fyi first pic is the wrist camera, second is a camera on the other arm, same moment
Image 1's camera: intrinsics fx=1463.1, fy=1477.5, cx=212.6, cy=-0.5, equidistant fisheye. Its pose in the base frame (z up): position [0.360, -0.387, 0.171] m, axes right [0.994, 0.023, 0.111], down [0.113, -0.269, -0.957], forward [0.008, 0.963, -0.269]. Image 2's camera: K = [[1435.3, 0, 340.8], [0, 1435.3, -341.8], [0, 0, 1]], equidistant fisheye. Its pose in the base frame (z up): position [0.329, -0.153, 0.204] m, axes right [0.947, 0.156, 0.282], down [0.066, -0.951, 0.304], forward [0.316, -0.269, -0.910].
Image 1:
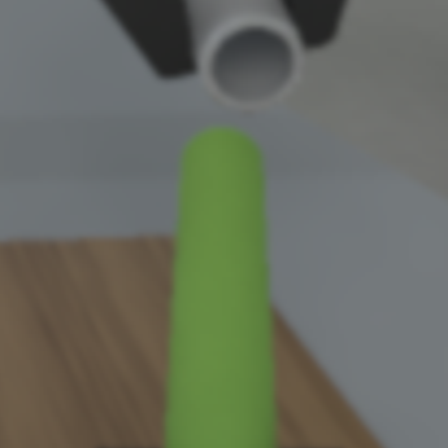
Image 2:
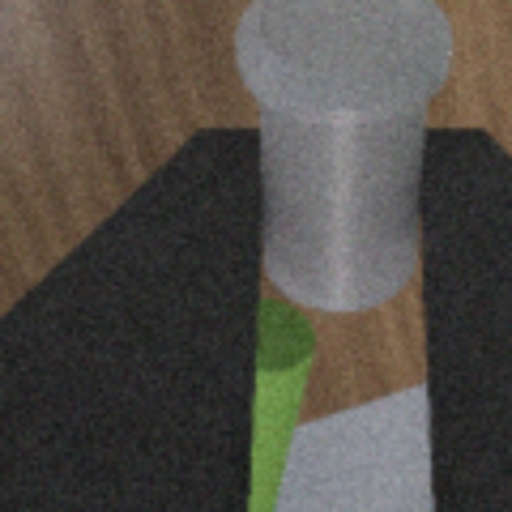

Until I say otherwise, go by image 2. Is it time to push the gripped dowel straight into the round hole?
Not yet. Swing the gripped dowel's rear end 8.6° right and 2.6° away from the camera, pivoting on its tip. Move the gripped dowel 6.1 mm right and 3.4 mm towards the camera. Then guide it straight in.

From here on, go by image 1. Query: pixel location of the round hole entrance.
(252,65)

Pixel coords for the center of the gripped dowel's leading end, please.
(222,158)

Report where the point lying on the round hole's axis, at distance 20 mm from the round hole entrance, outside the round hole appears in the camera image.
(285,150)

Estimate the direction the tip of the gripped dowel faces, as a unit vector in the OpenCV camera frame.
[0.01, -0.38, 0.93]

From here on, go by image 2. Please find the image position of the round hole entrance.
(339,257)

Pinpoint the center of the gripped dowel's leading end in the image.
(267,326)

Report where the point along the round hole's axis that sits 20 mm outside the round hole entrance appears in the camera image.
(337,397)

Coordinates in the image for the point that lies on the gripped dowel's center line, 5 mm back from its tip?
(260,360)

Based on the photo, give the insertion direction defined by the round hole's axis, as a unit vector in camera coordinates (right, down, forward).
[0.01, -0.90, -0.43]

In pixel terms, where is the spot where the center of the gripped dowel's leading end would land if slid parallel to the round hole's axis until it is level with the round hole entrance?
(264,227)

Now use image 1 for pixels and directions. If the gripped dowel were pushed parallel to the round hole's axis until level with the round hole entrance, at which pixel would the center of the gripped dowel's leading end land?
(204,101)

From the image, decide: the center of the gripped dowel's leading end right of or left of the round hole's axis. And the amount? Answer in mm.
Left, 6.6 mm

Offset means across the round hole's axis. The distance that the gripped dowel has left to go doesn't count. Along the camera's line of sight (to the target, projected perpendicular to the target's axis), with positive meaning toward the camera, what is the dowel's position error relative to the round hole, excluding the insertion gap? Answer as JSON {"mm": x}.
{"mm": -2.3}

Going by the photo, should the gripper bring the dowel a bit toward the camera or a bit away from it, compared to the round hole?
A bit toward the camera, 2.3 mm.
